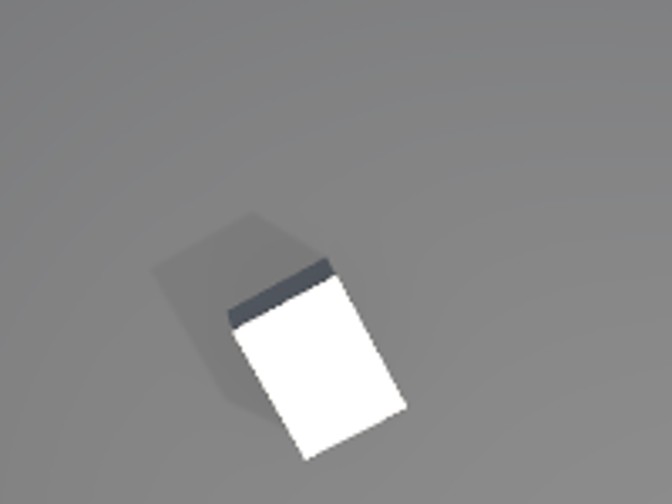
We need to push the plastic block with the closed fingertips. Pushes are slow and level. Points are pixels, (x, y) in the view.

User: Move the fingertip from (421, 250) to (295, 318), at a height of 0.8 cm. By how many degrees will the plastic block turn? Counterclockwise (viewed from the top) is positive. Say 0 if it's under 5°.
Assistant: 59
